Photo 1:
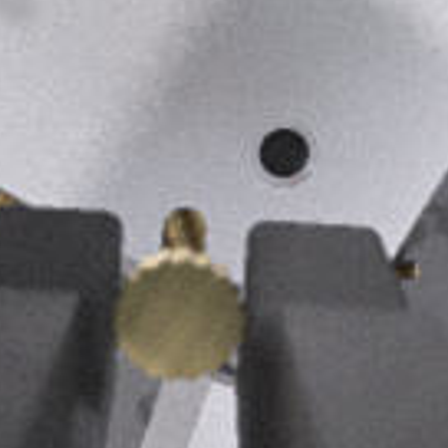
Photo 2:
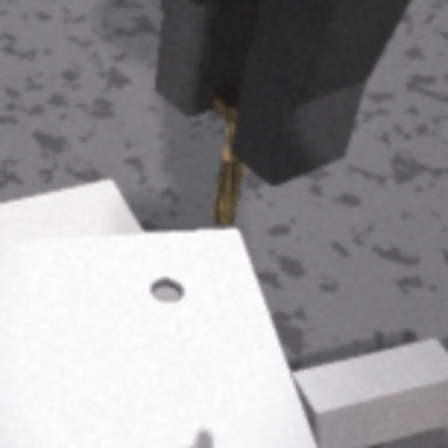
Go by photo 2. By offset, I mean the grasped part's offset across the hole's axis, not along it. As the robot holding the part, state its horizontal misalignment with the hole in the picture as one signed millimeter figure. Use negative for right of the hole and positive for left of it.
-8 mm
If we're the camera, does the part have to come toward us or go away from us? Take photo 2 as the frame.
away from us
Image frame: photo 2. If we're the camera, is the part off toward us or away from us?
toward us
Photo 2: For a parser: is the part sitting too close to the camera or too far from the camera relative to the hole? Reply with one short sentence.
It is too close to the camera.
